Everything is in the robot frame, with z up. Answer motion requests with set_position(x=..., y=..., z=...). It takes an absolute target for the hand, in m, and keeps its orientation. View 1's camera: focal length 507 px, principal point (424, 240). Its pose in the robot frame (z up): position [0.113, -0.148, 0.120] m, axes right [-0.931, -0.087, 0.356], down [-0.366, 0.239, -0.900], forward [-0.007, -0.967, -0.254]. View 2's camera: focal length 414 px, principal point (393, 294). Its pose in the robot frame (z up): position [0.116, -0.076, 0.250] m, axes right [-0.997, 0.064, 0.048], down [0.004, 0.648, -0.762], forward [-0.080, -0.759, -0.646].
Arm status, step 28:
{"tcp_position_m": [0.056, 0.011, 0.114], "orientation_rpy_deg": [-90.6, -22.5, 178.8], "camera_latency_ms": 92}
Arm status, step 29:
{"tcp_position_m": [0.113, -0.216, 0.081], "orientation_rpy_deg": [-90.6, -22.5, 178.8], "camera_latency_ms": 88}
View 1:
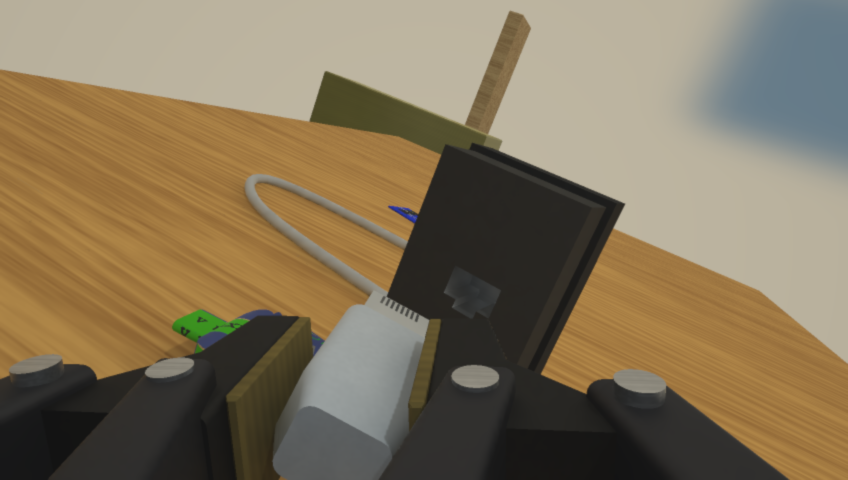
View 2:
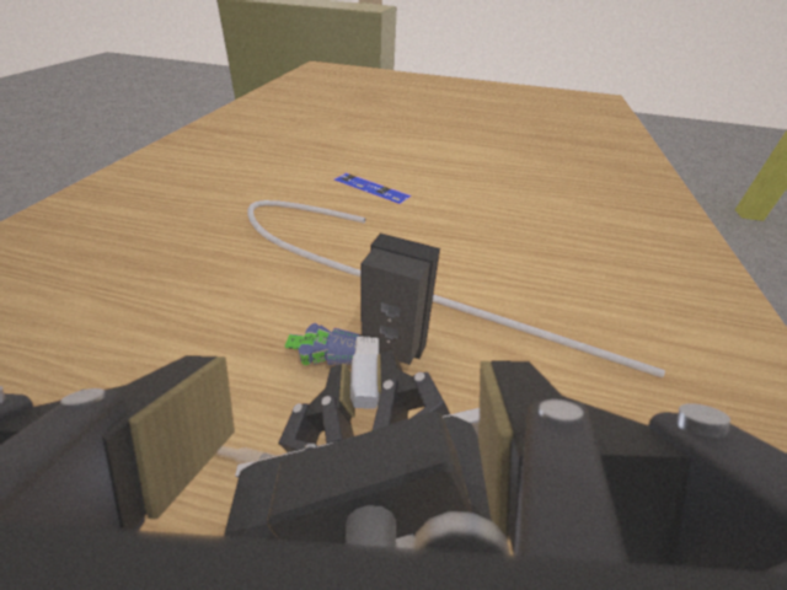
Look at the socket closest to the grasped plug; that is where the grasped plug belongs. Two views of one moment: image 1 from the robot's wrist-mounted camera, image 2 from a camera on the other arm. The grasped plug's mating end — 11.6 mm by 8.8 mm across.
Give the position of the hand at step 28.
[0.056, 0.011, 0.114]

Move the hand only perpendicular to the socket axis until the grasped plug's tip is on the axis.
set_position(x=0.110, y=-0.215, z=0.084)

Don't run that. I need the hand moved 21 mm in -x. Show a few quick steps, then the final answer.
Now at [0.113, -0.216, 0.081]
Move by [-0.021, 0.000, 0.000]
x: 0.113 - 0.021 = 0.092
y: -0.216 + 0.000 = -0.216
z: 0.081 + 0.000 = 0.081
=> set_position(x=0.092, y=-0.216, z=0.081)
